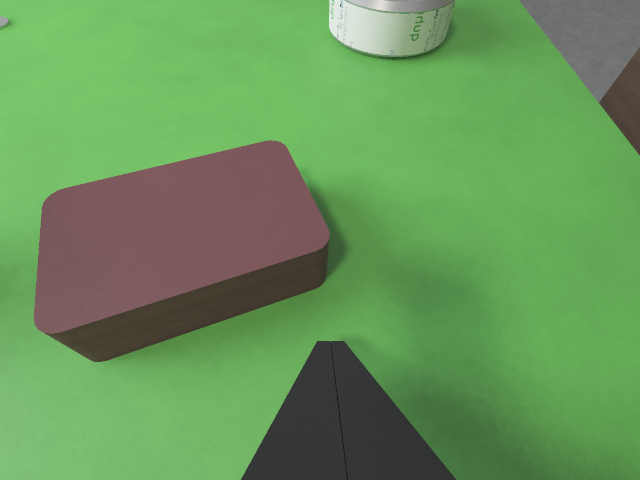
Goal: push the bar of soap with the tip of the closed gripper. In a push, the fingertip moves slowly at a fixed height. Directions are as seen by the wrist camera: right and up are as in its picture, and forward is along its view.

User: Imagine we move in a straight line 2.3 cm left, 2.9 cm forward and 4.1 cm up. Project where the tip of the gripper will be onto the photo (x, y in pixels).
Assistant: (267, 230)

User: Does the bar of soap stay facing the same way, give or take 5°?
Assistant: No.
